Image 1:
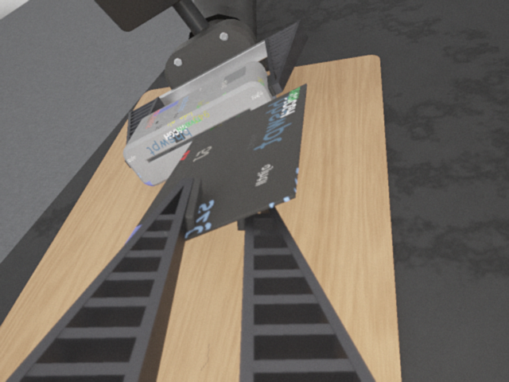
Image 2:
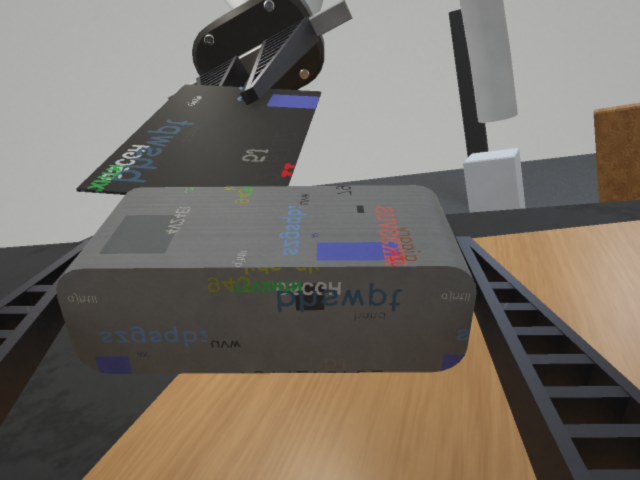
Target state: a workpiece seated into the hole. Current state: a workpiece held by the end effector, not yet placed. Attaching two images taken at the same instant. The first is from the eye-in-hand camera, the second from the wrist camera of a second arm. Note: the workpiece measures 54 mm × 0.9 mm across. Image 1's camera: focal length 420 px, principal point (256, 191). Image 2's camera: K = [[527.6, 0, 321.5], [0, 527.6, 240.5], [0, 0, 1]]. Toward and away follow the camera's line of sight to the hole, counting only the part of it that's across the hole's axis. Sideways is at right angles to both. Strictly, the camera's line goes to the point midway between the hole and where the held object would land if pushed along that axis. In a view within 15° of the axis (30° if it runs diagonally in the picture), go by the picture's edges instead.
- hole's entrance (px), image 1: (197, 137)
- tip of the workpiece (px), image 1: (247, 113)
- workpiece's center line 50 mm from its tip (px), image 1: (223, 168)
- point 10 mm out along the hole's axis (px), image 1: (194, 146)
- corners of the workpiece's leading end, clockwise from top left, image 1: (196, 137), (303, 84), (304, 86), (197, 139)
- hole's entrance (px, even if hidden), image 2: (282, 225)
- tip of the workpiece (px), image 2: (176, 197)
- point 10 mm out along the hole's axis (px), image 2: (285, 207)
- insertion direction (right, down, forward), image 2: [0.00, 0.50, -0.87]
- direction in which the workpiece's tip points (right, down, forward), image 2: [-0.12, 0.56, -0.82]
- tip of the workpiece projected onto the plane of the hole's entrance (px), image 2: (166, 216)
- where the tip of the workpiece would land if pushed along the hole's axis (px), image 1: (247, 104)

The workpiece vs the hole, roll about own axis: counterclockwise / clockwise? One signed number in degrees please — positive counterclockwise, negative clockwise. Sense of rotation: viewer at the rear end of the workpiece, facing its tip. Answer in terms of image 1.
1.6

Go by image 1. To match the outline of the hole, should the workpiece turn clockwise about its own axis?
yes

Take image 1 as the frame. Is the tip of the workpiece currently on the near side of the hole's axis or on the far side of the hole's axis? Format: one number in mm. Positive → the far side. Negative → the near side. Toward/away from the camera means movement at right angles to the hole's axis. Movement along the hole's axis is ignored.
-19.6

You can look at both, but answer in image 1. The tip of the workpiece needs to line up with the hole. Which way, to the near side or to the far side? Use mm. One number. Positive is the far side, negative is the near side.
19.6

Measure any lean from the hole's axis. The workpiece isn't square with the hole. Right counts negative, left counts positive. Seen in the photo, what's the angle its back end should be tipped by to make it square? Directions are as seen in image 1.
-8.0°

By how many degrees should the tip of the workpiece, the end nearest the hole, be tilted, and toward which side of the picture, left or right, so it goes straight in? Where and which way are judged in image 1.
8.0° to the left

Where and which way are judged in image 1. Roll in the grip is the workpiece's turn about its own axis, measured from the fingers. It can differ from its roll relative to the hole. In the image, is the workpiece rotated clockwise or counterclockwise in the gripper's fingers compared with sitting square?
counterclockwise

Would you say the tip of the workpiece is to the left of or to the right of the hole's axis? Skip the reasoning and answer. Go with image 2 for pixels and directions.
left

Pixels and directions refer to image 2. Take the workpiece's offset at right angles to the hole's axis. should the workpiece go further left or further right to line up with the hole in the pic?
further right

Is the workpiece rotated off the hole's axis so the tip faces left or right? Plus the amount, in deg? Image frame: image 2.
left, 4.4°

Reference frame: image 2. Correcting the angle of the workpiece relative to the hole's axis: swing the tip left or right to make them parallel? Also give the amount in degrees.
right, 4.4°
